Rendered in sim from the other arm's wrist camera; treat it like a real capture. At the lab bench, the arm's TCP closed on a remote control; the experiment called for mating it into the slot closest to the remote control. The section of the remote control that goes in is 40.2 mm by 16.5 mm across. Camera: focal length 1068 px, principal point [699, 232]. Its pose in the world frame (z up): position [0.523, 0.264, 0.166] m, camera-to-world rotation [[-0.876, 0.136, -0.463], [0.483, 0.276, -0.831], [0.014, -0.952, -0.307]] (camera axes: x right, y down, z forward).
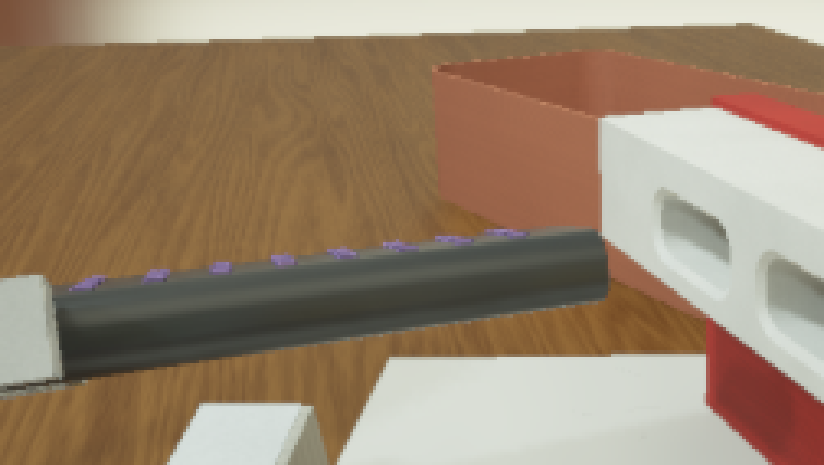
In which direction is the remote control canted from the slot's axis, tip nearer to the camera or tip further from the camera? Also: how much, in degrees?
2 deg nearer

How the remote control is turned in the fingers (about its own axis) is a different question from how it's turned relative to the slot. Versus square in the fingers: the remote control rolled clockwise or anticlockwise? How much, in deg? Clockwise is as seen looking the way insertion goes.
10 deg clockwise

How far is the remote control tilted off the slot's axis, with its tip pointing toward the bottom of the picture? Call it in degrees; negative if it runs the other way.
+1

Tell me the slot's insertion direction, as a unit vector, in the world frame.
[-1.00, 0.03, 0.00]

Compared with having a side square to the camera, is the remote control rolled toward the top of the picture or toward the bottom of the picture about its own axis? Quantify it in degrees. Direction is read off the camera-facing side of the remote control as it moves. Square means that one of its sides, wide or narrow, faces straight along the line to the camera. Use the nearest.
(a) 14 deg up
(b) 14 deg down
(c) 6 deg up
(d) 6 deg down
d

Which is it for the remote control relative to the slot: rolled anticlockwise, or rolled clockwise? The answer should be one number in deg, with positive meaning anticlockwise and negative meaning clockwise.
+15

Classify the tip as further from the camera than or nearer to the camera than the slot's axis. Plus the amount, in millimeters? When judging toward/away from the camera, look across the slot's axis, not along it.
2.8 mm nearer

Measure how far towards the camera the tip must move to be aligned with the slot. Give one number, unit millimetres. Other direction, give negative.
-2.8

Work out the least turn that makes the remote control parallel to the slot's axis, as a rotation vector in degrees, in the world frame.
[0, 0, 2]

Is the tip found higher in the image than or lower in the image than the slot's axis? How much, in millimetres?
0.9 mm lower

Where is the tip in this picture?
[581, 261]

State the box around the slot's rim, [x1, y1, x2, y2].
[654, 195, 727, 292]

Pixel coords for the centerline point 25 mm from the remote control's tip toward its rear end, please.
[476, 275]

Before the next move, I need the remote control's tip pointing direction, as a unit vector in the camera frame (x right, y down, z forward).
[0.91, -0.12, 0.41]

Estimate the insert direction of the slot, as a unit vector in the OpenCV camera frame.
[0.89, -0.13, 0.44]

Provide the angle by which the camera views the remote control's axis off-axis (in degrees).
73

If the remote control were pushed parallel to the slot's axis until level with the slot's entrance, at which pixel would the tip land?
[694, 244]

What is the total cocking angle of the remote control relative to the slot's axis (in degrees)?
2

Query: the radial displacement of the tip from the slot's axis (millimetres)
2.9
